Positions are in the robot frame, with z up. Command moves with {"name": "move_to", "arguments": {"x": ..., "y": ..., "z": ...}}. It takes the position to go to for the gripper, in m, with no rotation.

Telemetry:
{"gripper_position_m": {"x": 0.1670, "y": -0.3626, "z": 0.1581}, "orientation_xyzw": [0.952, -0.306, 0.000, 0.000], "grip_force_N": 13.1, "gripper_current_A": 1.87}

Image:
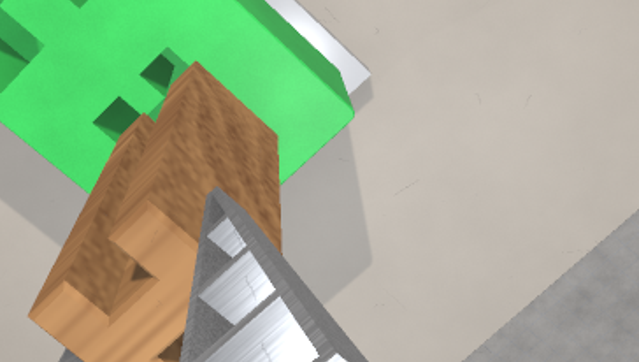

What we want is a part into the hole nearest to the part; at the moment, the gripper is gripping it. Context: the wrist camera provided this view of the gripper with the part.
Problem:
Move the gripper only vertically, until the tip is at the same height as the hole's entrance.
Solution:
{"name": "move_to", "arguments": {"x": 0.1670, "y": -0.3626, "z": 0.1446}}
